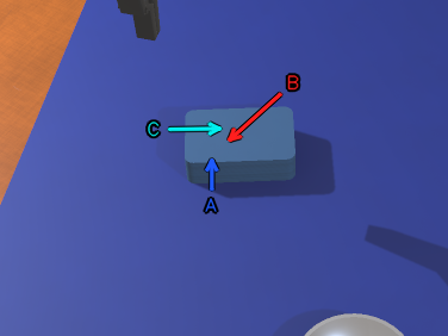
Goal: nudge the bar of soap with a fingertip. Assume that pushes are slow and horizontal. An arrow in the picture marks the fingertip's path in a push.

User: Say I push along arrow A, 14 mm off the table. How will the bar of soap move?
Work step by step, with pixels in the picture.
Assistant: The push goes from (211, 189) to (211, 160).
In the picture, it goes mostly up.
The center of mass is at (240, 144).
The push's line passes left of the center of mass.
Pushing up, left of the center of mass, turns it clockwise.
Answer: It slides, and turns clockwise by about 15° (seen from above).
